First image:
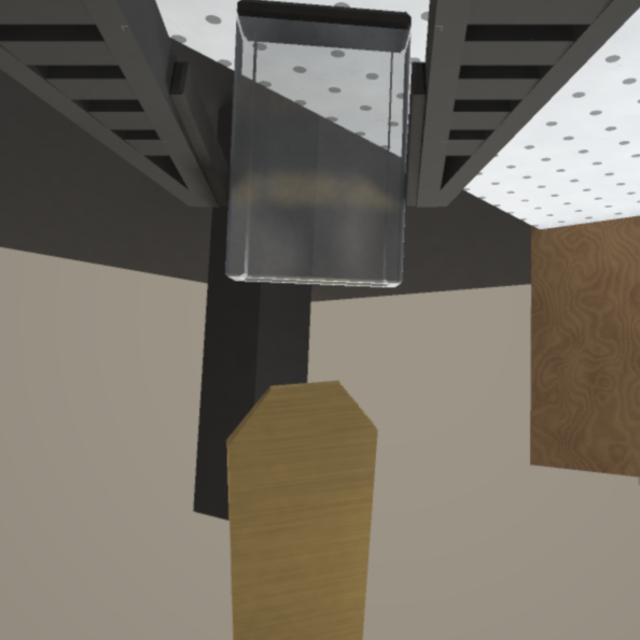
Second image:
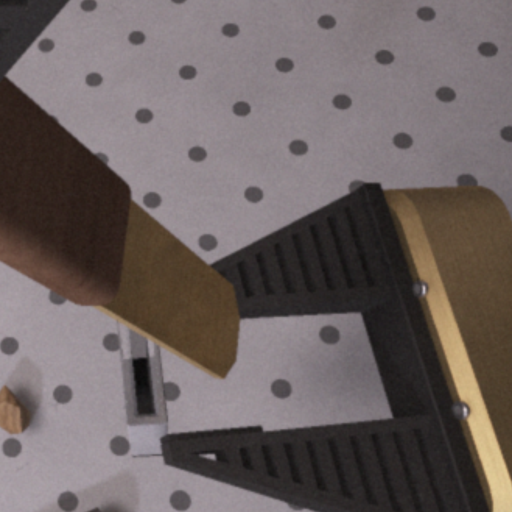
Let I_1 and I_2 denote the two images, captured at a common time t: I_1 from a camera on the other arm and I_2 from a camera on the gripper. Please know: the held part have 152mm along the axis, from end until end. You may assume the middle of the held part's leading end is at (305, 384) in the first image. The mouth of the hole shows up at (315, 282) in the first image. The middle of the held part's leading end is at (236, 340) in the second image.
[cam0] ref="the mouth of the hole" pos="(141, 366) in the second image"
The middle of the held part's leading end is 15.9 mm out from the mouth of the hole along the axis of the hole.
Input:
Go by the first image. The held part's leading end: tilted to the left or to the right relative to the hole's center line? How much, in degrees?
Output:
left, 1°

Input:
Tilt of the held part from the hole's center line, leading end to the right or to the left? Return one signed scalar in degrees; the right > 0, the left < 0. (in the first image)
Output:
-1

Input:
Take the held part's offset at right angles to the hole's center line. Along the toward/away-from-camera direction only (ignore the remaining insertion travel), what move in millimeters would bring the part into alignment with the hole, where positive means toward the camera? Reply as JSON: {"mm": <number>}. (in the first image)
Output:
{"mm": -21.5}

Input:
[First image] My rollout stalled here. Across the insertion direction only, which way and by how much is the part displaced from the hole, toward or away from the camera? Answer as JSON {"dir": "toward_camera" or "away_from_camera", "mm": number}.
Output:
{"dir": "toward_camera", "mm": 21.5}

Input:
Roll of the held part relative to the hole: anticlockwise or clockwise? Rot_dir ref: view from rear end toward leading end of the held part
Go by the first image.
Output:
clockwise

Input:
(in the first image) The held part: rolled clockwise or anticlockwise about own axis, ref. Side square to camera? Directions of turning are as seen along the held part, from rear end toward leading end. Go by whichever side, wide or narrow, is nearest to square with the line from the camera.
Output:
clockwise

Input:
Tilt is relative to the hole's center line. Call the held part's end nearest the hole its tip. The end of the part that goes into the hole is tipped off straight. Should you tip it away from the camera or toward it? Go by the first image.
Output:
away
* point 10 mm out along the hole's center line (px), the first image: (313, 339)
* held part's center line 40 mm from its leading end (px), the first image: (300, 606)
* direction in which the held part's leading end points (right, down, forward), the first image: [0.07, -0.93, -0.36]
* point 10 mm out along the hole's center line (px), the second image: (140, 355)
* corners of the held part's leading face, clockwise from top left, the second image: (236, 319), (240, 320), (236, 360), (232, 360)
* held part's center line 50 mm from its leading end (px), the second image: (150, 278)
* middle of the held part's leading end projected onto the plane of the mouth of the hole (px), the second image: (231, 358)
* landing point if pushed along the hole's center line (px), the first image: (310, 269)

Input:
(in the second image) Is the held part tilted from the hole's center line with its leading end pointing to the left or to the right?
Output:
right

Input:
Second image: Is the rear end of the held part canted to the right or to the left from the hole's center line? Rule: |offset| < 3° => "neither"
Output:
left
